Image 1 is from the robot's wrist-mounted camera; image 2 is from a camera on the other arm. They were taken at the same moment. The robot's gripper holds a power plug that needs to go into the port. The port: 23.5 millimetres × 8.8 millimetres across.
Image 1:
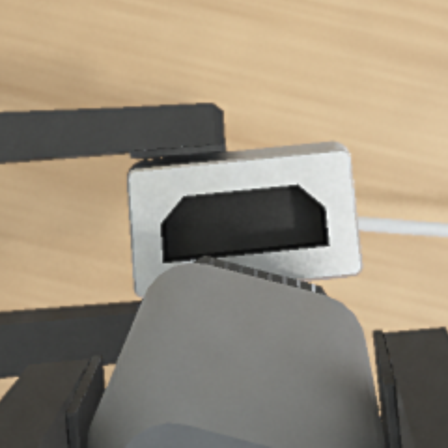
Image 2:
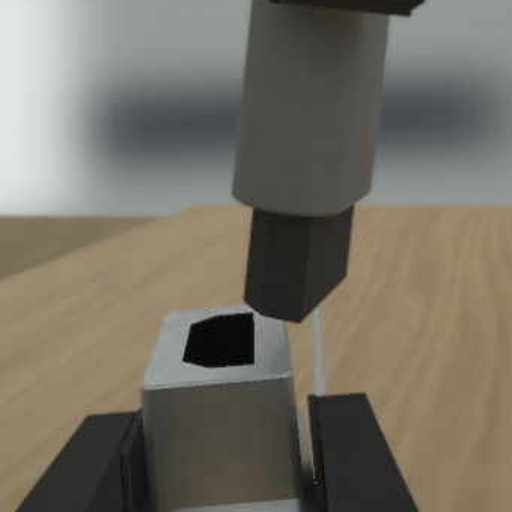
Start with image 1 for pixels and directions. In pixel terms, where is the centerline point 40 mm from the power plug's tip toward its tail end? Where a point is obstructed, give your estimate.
(243, 429)

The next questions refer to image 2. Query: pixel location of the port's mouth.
(220, 338)

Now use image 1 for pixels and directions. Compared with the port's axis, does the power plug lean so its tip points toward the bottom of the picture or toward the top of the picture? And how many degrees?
up, 11°

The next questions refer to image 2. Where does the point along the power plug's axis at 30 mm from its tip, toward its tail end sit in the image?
(318, 64)

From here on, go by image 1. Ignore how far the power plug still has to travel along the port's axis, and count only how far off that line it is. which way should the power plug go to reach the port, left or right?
left

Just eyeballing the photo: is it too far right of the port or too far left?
It's too far right.

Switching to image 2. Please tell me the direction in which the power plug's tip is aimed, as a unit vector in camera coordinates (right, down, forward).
[-0.10, 0.99, 0.04]

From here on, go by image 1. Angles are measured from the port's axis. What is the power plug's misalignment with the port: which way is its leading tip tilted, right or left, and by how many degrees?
Right, 2 degrees

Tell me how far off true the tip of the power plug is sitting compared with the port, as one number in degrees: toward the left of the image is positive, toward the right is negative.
-2°

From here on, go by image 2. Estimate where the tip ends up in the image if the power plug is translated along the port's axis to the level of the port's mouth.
(297, 330)

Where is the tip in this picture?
(294, 293)

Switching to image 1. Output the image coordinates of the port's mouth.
(243, 222)

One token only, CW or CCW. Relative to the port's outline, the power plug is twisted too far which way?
CW

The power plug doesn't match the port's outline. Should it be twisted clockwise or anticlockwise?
anticlockwise

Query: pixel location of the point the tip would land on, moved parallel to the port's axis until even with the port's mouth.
(255, 297)

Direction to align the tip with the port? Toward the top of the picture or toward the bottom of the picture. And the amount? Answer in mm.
up, 10 mm

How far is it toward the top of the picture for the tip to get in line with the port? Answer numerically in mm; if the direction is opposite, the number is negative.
10

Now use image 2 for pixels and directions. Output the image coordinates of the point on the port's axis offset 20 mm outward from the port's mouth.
(206, 184)

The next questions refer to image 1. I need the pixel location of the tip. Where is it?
(255, 301)

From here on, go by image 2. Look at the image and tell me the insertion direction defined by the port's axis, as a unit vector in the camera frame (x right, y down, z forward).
[0.09, 1.00, -0.02]

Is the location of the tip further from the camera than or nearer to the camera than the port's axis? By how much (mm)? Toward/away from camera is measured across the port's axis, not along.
0 mm
